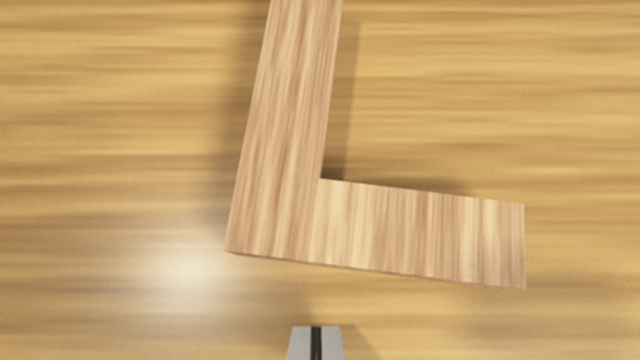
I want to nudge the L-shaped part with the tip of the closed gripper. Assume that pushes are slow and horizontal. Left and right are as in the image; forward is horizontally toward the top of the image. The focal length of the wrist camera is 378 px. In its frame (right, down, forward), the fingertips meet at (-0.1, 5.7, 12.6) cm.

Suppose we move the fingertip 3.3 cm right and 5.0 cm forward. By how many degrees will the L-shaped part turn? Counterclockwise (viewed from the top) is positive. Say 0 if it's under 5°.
22

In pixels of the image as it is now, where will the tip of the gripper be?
(406, 204)
